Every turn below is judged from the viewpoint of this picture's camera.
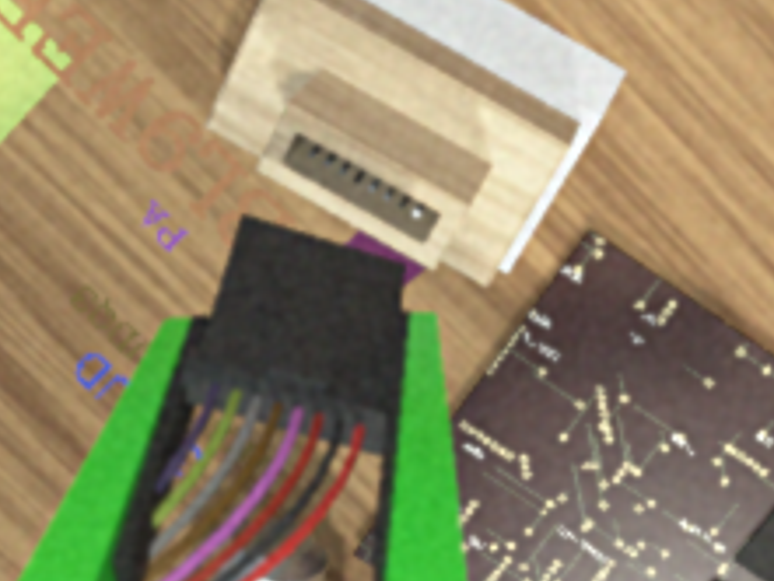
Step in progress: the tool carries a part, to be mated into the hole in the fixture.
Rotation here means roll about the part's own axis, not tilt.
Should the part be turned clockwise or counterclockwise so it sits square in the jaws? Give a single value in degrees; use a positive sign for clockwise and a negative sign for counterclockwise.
-21
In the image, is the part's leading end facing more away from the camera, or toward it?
away
